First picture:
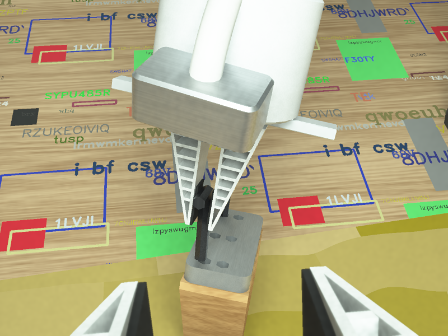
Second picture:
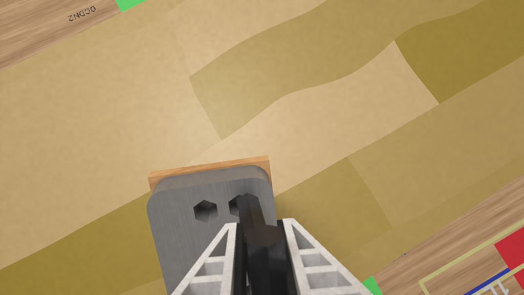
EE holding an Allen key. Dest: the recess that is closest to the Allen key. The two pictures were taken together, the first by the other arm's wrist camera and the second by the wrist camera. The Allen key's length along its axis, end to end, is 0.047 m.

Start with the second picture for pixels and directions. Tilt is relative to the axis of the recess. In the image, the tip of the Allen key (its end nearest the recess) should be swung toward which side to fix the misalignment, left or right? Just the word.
right

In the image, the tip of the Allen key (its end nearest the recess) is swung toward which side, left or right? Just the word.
left

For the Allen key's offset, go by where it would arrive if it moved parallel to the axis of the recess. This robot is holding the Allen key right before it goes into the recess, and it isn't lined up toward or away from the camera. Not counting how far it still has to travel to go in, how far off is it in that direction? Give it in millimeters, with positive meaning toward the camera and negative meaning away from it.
+2 mm

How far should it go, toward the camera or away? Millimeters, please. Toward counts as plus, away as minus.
-2 mm

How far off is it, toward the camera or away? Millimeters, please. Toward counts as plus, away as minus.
+2 mm

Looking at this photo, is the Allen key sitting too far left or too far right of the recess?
It's sitting too far right.

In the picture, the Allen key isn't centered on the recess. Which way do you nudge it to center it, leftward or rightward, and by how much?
Leftward, 2 mm

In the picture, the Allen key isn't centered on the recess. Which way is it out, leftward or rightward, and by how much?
Rightward, 2 mm
